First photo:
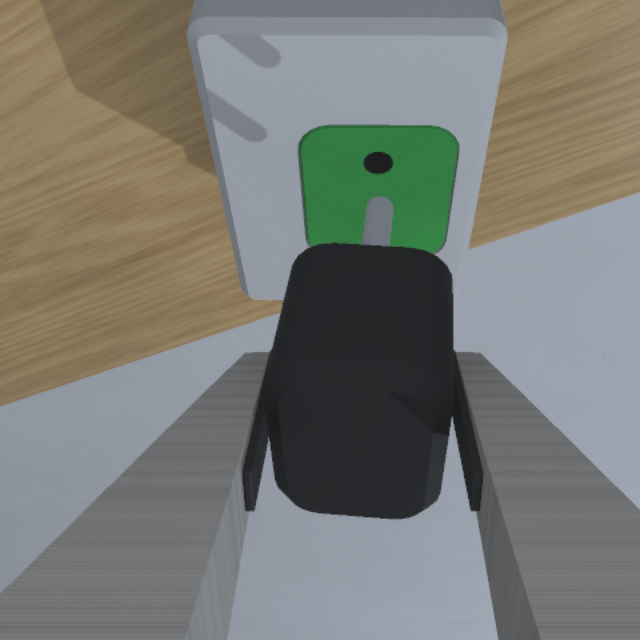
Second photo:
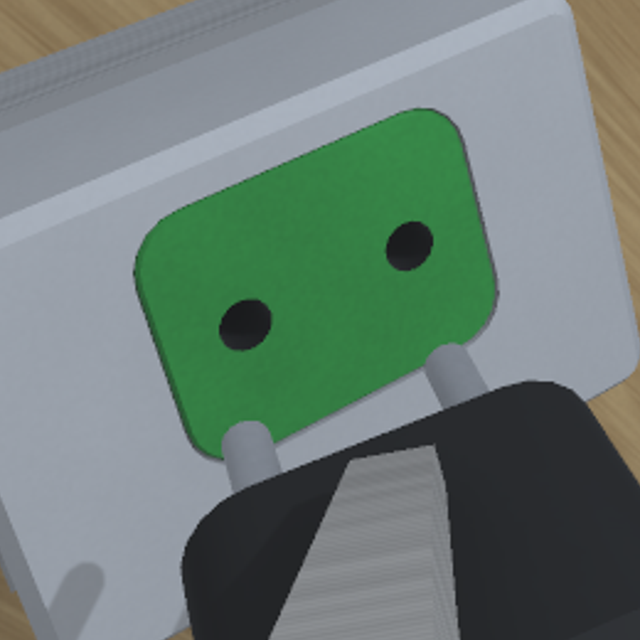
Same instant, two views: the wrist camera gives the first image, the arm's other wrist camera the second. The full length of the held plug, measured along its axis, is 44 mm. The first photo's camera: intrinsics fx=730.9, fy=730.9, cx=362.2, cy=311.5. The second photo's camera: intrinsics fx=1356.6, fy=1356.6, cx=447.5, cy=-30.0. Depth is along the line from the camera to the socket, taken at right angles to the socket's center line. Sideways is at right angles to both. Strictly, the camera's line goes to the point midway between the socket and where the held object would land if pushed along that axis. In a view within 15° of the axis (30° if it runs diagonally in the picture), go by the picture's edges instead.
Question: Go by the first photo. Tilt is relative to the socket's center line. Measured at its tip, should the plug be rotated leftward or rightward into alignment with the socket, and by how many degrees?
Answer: Leftward, 5°
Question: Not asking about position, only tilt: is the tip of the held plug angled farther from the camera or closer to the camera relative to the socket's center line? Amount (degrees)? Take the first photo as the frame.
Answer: Farther, 11 deg
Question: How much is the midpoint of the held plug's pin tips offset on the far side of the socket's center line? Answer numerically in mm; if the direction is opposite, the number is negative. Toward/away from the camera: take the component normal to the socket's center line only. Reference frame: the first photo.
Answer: -6.5
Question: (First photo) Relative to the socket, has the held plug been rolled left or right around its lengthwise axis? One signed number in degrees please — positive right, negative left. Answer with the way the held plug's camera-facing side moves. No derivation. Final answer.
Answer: 0
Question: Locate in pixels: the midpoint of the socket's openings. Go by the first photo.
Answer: (377, 199)
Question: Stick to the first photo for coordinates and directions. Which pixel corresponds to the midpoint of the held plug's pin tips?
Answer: (378, 249)
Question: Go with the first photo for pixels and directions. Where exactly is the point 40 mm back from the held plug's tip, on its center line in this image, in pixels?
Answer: (358, 434)
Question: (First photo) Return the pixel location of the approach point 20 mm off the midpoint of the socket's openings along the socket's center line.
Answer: (378, 278)
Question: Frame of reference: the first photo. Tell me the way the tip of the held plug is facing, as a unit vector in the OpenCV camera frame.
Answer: [0.09, -0.69, 0.72]
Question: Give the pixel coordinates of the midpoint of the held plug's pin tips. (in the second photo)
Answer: (346, 398)
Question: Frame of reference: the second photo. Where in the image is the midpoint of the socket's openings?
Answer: (329, 284)
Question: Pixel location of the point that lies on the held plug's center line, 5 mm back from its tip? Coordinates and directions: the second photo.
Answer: (361, 434)
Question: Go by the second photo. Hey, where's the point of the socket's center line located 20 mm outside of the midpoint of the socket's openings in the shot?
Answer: (415, 371)
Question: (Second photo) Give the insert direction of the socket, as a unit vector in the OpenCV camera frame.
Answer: [-0.47, -0.20, 0.86]
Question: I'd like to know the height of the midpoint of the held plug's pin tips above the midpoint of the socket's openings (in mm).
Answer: 18.7 mm
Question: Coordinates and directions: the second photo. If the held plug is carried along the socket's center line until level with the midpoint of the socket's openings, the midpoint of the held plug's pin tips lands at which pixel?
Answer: (272, 312)
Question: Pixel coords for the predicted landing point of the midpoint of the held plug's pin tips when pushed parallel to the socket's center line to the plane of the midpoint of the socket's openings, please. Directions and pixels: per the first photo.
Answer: (377, 174)
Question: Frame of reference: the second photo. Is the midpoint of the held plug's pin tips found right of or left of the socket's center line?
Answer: Left
